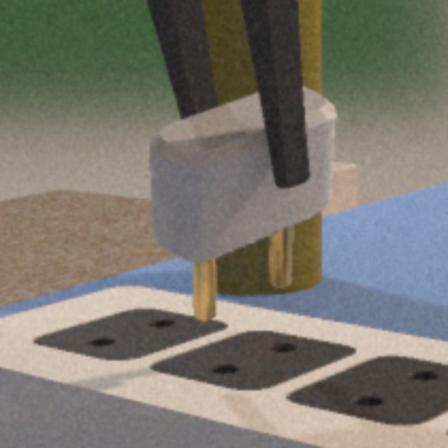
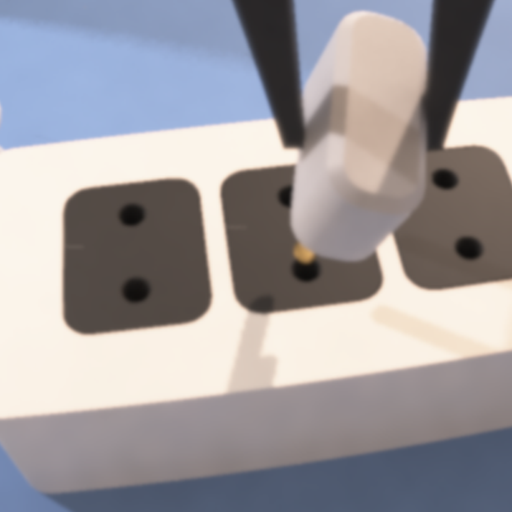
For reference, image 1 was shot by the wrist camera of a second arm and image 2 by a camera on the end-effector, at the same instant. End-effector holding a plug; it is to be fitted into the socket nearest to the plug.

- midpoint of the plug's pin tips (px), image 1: (243, 299)
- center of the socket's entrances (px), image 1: (254, 358)
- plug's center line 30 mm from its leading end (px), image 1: (244, 161)
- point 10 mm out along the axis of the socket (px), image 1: (253, 309)
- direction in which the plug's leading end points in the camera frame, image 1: [-0.02, 0.77, 0.64]
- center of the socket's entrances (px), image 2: (298, 231)
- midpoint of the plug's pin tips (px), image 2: (308, 207)
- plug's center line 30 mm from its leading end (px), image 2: (364, 128)
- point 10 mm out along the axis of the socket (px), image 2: (299, 200)
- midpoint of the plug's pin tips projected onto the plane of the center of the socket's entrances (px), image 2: (306, 248)
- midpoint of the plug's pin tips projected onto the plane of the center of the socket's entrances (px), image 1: (244, 363)
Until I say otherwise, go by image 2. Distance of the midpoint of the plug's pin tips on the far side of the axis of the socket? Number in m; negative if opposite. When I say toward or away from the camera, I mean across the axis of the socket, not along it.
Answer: -0.0041
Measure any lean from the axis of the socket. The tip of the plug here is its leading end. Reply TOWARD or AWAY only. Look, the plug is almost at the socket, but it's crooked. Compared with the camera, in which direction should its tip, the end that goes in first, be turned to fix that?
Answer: TOWARD
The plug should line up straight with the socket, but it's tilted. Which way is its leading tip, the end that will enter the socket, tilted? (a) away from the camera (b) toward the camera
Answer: a
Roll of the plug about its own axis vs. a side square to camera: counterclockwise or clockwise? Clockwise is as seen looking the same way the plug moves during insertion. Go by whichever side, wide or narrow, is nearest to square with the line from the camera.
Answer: counterclockwise
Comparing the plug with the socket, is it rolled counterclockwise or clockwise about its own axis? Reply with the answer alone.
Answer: clockwise
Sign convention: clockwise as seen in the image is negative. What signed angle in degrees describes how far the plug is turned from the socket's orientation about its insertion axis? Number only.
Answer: -12
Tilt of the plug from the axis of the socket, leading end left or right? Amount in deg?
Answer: left, 16°
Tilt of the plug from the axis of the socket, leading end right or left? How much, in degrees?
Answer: left, 16°
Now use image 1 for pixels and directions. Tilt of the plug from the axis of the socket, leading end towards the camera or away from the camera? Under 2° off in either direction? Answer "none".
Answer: away
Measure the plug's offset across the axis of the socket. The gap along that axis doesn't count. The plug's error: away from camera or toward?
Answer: Toward the camera.
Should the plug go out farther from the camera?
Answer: Yes
